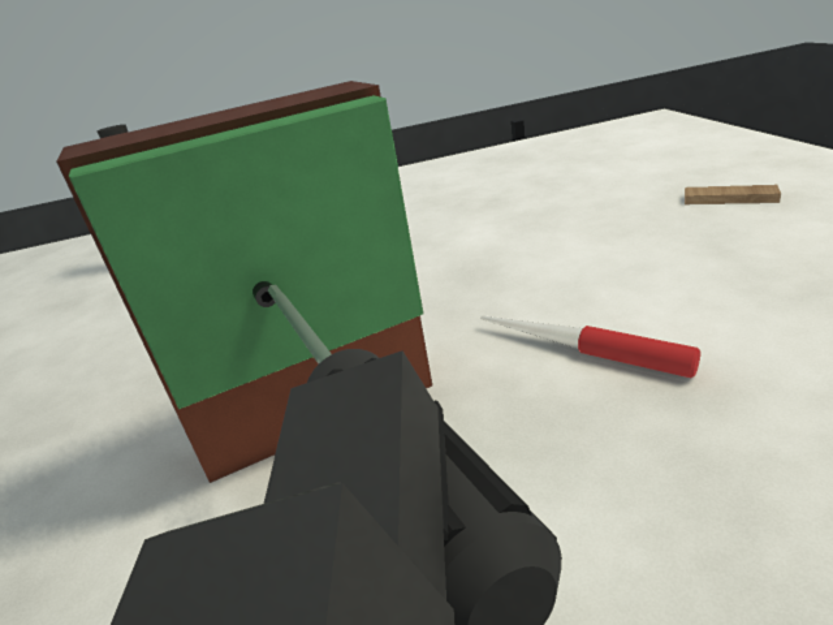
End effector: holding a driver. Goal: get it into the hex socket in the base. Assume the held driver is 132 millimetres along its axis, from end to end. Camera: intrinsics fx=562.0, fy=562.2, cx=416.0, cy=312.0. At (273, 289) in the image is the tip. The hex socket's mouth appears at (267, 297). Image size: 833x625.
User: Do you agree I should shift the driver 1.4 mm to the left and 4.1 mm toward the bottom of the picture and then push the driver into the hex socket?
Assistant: Not yet. Tilt the driver's back end 6° toward the bottom of the picture, pivoting on its tip. Roll it 17° clockwise, as seen from its back end. Then make that move, and slide it straight in.
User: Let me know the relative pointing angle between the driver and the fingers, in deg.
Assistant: 30°
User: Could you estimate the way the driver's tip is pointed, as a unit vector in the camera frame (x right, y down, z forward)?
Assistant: [-0.41, -0.29, 0.86]
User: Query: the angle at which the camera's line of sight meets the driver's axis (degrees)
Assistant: 18°
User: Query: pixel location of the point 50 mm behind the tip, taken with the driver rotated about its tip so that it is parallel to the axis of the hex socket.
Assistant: (322, 365)
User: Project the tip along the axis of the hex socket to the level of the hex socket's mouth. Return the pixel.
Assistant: (269, 284)
